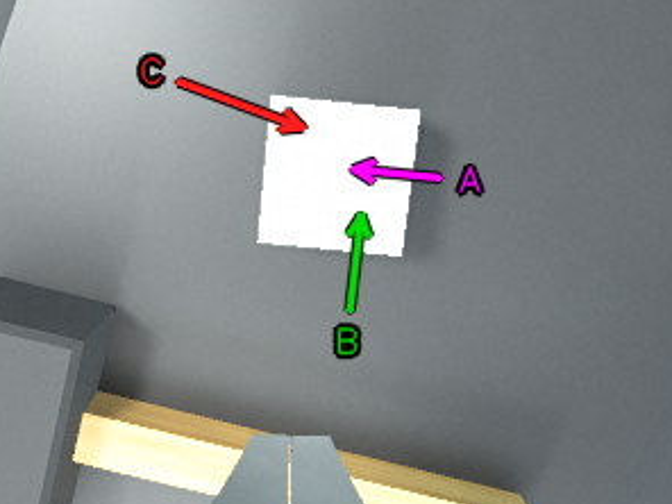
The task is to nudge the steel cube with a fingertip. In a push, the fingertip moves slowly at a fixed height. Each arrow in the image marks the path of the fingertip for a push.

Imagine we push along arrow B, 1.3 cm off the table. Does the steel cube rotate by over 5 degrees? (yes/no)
yes
